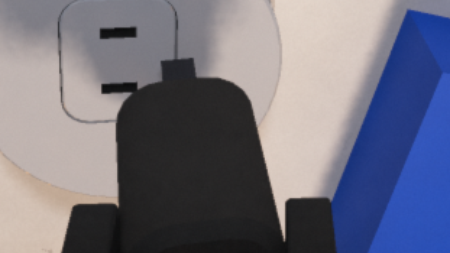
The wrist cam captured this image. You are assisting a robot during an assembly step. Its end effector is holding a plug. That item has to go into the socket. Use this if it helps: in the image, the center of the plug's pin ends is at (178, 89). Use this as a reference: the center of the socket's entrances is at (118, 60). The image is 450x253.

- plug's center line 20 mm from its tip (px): (186, 151)
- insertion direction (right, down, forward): [-0.17, -0.37, 0.91]
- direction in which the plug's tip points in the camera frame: [-0.17, -0.37, 0.91]
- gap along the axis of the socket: 7.0 mm
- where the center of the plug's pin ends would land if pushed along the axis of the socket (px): (175, 70)
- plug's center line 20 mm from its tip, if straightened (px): (186, 151)

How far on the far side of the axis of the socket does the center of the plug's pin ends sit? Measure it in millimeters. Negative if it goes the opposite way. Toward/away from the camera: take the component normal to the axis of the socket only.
3.7

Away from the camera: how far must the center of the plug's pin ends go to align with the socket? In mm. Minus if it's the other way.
-3.7

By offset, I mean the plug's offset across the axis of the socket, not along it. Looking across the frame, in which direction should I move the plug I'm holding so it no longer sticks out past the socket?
To the left.

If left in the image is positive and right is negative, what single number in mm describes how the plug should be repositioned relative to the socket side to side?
+11.1 mm

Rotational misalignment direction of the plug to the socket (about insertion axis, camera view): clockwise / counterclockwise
counterclockwise

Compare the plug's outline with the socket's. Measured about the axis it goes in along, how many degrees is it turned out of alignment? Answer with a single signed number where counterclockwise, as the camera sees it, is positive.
+3 degrees

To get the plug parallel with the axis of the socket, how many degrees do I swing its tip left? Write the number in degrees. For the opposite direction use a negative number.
0
